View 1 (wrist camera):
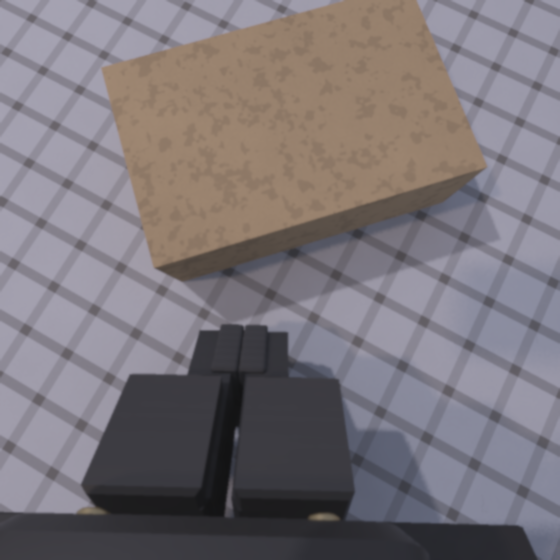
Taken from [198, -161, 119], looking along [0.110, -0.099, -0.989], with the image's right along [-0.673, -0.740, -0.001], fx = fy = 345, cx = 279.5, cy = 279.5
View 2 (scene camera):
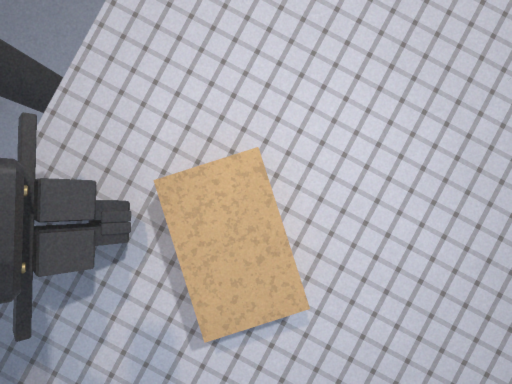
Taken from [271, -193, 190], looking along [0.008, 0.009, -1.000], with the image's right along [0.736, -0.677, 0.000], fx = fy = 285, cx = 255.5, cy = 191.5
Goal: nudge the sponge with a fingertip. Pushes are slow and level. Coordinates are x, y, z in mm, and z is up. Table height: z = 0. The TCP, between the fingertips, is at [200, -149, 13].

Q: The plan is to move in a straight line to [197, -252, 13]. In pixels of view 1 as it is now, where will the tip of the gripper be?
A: [488, 146]

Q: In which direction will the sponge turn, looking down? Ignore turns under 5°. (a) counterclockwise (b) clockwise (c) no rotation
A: a

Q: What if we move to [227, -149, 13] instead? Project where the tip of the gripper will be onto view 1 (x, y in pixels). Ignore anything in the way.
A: [189, 289]

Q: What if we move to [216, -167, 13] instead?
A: [256, 274]
